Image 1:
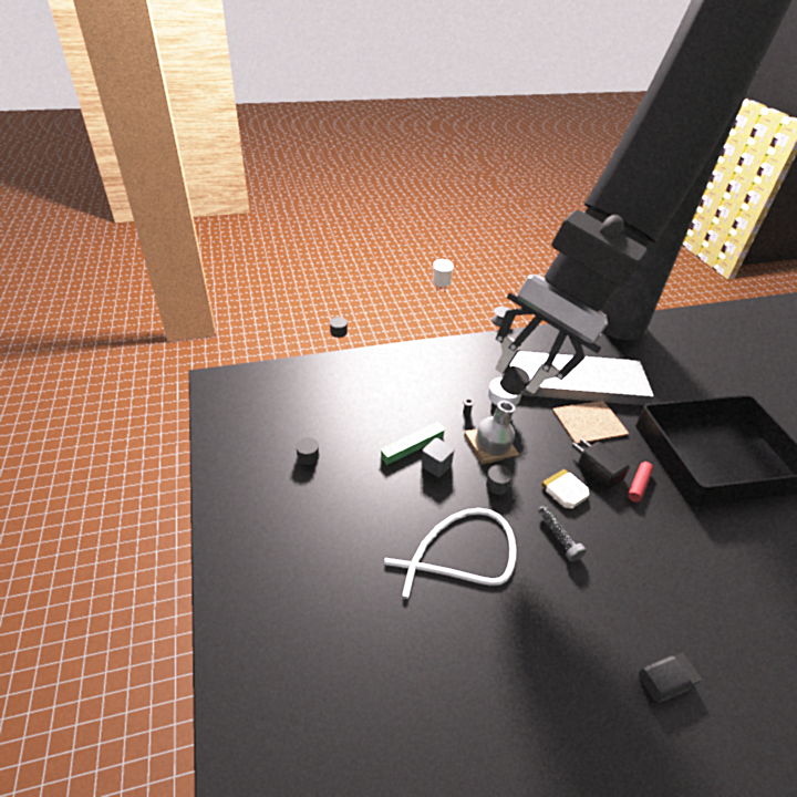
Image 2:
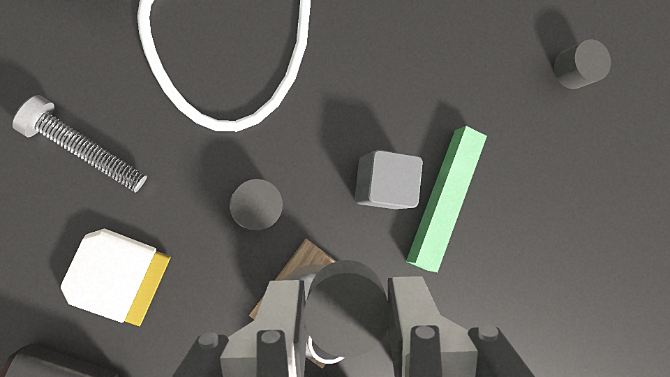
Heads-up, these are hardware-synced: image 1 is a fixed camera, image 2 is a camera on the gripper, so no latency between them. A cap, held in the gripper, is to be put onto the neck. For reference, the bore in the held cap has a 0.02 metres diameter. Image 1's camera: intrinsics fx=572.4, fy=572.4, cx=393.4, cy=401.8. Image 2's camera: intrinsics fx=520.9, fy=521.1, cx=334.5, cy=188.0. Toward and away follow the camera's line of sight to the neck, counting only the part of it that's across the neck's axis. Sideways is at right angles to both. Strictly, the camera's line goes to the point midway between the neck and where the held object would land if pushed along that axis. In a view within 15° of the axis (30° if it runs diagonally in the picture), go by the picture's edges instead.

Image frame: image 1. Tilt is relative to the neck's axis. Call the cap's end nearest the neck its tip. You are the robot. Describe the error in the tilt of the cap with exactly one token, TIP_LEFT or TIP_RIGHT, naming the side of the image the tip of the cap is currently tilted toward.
TIP_LEFT
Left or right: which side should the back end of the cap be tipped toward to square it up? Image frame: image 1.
Left
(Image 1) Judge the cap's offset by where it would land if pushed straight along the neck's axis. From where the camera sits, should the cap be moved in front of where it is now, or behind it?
behind
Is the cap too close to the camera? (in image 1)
Yes.
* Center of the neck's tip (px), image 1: (506, 406)
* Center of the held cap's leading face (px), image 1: (510, 387)
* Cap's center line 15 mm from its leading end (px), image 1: (517, 376)
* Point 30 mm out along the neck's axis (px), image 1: (515, 385)
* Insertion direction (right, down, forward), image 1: [-0.18, 0.76, 0.63]
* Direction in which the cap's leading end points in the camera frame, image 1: [-0.32, 0.68, 0.66]
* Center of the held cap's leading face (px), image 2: (346, 297)
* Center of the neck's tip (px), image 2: (330, 341)
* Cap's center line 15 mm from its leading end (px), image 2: (346, 311)
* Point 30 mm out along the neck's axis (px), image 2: (342, 370)
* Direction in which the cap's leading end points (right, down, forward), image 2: [0.01, -0.06, 1.00]
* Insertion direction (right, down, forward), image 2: [-0.15, -0.05, 0.99]
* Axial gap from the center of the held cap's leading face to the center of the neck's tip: 45.7 mm
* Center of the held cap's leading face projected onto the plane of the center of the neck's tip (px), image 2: (326, 269)
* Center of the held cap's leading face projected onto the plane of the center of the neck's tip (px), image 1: (497, 420)
